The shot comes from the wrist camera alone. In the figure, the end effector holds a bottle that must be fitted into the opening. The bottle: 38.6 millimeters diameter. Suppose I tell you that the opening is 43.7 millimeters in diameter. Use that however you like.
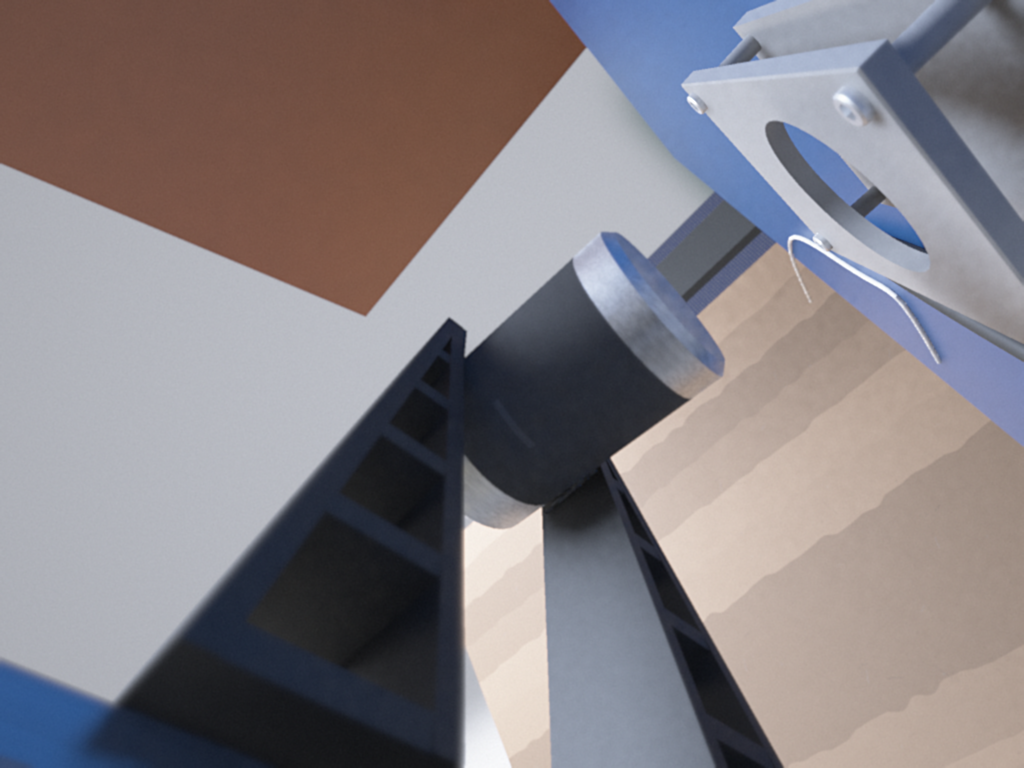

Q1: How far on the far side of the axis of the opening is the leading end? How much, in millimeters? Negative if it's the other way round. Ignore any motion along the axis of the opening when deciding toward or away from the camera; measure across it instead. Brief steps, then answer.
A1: Leading end at (670, 296), opening at (842, 197)
Gap along the axis ≈ 37.0 mm
Pushed straight in, it lands at (822, 151)
Its miss has a component of 20.0 px to the near side
Scale that way ≈ 1.35 px/mm
Offset = 20.0 / 1.35 = 14.8 mm
Answer: -14.8
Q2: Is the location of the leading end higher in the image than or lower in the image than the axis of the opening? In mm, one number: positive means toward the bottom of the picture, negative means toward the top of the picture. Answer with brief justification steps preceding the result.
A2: Leading end at (670, 296), opening at (842, 197)
Gap along the axis ≈ 37.0 mm
Pushed straight in, it lands at (822, 151)
Its miss has a component of 47.3 px toward the top of the picture
Scale that way ≈ 5.17 px/mm
Offset = 47.3 / 5.17 = 9.1 mm
Answer: -9.1
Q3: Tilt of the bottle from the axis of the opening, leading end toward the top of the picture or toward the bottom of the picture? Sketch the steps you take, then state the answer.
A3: Leading end at (670, 296)
50 mm back along its center line: (501, 434)
If it were straight, that would be at (509, 450)
The difference has a component of 17.2 px toward the top of the picture
At about 4.25 px/mm, that's 17.2 / 4.25 = 4.0 mm
Its tail end leans asin(4.0 / 50) = 5° that way, so its leading end points toward the bottom of the picture
Answer: down
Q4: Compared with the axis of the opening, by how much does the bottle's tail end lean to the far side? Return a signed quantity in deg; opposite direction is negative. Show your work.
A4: Leading end at (670, 296)
50 mm back along its center line: (501, 434)
If it were straight, that would be at (509, 450)
The difference has a component of 3.8 px to the far side
At about 1.74 px/mm, that's 3.8 / 1.74 = 2.2 mm
Its tail end leans asin(2.2 / 50) = 3° that way, so its leading end points to the near side
Answer: 3
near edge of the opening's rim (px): (868, 179)
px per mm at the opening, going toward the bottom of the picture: 4.9
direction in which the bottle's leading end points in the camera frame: [0.70, -0.60, -0.38]
